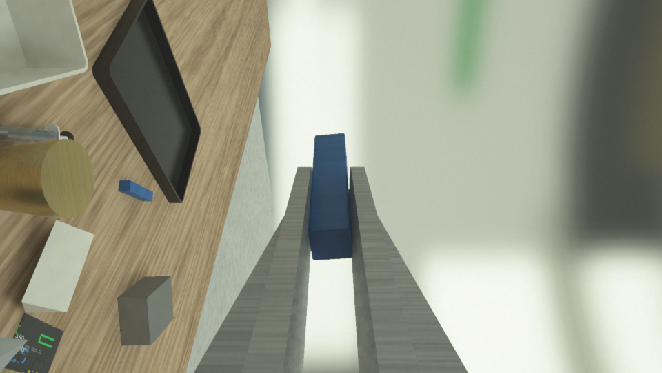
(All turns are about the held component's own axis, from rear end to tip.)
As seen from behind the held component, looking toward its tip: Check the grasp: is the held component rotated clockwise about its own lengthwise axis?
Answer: No
